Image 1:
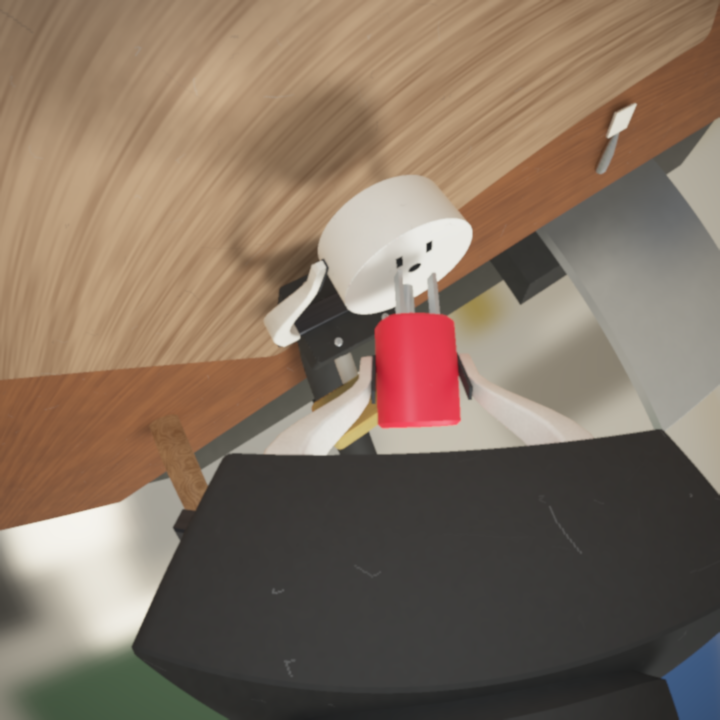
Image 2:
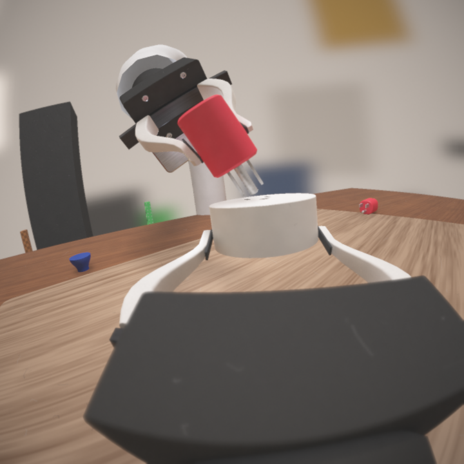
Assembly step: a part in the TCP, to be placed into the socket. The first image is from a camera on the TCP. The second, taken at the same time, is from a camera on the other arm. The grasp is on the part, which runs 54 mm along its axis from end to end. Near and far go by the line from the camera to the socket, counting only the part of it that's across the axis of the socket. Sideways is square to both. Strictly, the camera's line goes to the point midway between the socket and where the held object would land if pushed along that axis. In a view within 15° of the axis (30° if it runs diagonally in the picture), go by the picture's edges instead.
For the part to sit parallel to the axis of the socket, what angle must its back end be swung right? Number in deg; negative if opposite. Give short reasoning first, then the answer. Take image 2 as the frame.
Tip at [253, 190]
50 mm back along its center line: [203, 115]
If it were straight, that would be at [242, 104]
The difference has a component of 39.0 px left
At about 1.83 px/mm, that's 39.0 / 1.83 = 21.3 mm
Its back end leans asin(21.3 / 50) = 25° that way, so its tip points right
Answer: 25
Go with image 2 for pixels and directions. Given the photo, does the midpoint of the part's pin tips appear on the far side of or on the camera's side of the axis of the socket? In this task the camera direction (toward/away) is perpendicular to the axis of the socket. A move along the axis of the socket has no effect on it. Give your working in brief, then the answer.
Image 2: tip at [253, 190], socket at [260, 198]
Image 1: tip at [410, 279], socket at [414, 260]
Let g be the gap along the axis, d the offset away from image 2's camera, and s the offset to the right in image 2
s ≈ -3.5 mm
In image 2 it looks 4.5 mm out along the axis: 1.0 g + 0.08 d = 4.5
In image 1 it looks -5.2 mm across the axis (right is positive): 0.57 d + 0.82 s = -5.2
Solving: g = 4.8 mm, d = -4.1 mm
Answer: camera's side
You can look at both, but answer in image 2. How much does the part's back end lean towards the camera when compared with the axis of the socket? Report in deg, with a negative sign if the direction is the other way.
11
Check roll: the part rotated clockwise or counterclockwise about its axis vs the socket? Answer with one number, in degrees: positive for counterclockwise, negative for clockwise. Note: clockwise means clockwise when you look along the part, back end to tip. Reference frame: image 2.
-17
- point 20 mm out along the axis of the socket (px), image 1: [443, 303]
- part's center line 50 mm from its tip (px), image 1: [418, 414]
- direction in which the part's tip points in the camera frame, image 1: [-0.02, -0.98, 0.20]
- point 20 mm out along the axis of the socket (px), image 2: [256, 163]
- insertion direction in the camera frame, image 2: [0.12, 0.97, 0.21]
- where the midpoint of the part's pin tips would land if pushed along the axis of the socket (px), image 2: [254, 199]
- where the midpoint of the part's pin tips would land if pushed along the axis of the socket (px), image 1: [404, 269]
